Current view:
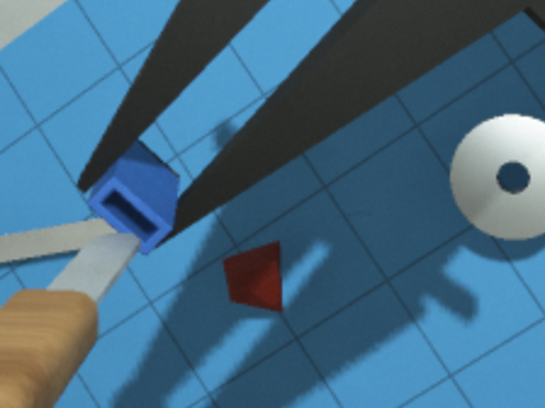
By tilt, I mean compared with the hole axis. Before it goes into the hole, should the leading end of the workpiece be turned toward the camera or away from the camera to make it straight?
toward

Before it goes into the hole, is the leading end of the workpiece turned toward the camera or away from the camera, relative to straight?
away

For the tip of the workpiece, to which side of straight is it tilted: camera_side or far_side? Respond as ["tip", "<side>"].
["tip", "far_side"]

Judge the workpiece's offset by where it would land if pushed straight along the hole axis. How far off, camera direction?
2.3 mm too far from the camera.

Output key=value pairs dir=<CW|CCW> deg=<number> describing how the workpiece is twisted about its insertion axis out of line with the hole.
dir=CCW deg=43

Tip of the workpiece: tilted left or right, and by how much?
Right by 7°
